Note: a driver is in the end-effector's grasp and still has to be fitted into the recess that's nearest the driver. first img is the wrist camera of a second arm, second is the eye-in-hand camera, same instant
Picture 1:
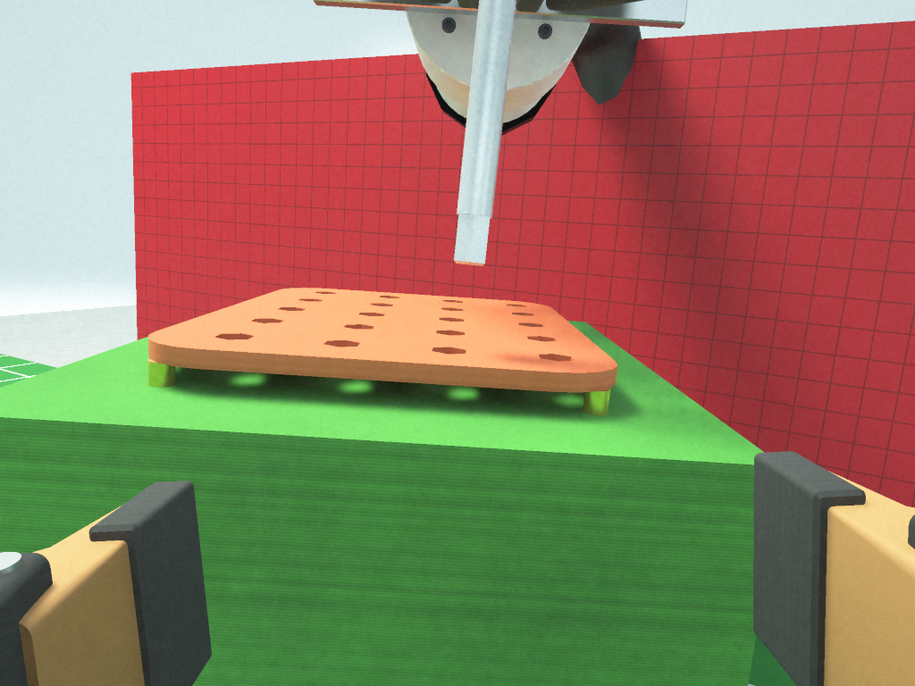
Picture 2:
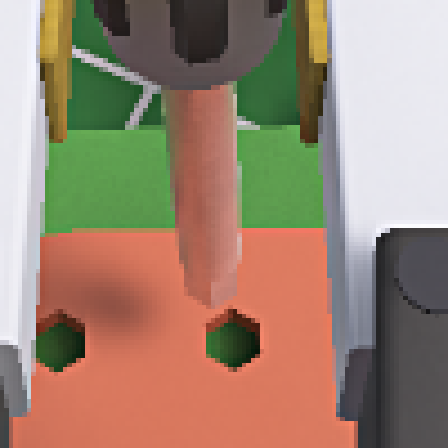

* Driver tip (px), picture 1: (469, 264)
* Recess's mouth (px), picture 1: (449, 350)
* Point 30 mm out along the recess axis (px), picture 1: (458, 206)
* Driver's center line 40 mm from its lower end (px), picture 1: (490, 66)
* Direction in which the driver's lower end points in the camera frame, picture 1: [-0.11, 0.99, 0.09]
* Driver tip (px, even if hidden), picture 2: (211, 279)
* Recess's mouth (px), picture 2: (232, 338)
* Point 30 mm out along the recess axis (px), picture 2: (238, 236)
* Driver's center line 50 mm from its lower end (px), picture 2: (199, 105)
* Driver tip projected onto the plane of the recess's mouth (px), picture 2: (210, 340)
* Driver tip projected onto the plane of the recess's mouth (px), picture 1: (463, 351)
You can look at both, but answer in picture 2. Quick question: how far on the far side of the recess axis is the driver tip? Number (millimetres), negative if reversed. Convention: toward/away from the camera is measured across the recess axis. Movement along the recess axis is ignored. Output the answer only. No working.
-0.4
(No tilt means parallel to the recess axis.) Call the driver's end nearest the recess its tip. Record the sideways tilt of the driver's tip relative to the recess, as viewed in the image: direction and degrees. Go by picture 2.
Right, 2°
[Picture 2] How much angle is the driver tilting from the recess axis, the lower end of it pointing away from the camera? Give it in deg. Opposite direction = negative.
+5
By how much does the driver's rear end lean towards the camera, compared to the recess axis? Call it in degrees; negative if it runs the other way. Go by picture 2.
+5
